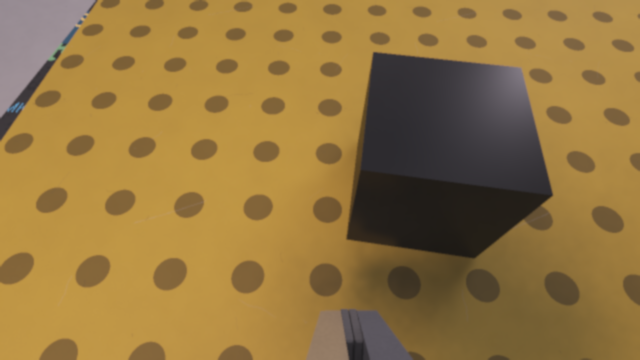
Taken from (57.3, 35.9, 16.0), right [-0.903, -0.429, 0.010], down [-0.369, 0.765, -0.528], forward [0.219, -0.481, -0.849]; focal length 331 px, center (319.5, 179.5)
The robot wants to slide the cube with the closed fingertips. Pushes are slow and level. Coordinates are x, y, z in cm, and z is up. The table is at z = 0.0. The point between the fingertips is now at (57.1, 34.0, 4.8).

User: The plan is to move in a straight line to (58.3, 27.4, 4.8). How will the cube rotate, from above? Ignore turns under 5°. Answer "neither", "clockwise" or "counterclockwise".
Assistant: clockwise
